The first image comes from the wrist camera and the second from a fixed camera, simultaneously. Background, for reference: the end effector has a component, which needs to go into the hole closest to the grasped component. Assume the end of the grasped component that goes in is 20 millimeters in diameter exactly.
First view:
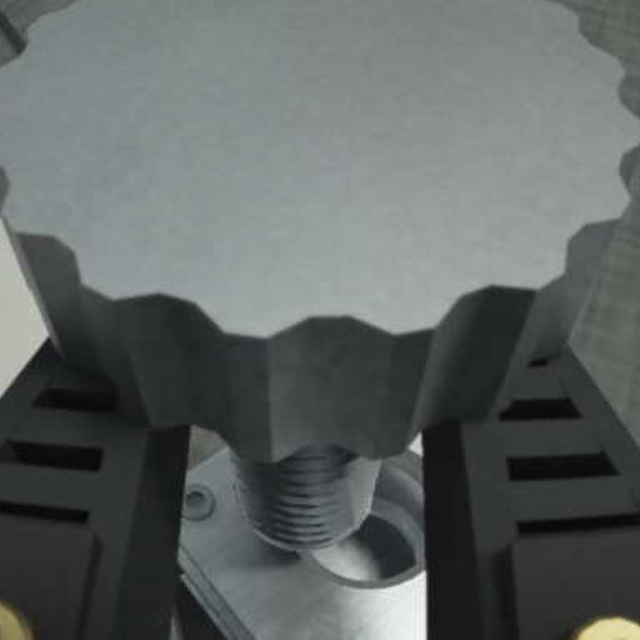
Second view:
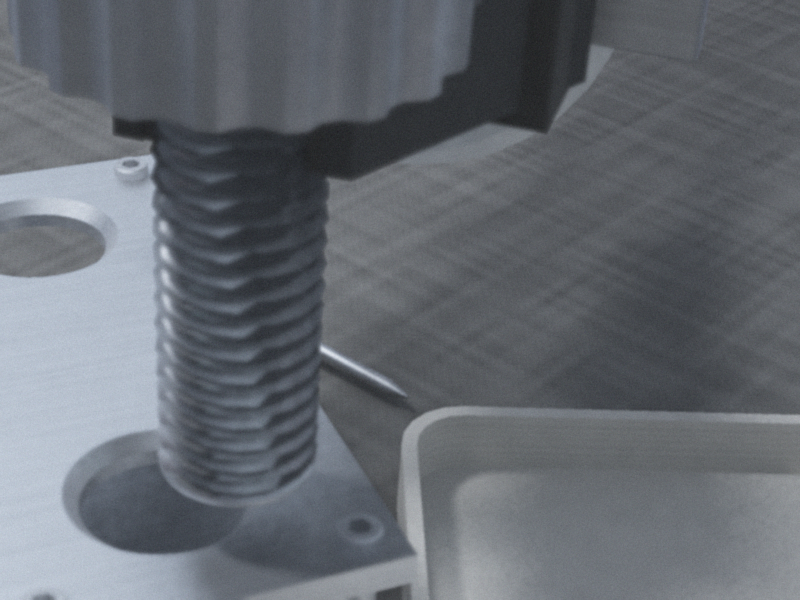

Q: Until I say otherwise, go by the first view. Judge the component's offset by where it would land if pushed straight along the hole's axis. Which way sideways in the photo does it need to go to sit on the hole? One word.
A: right
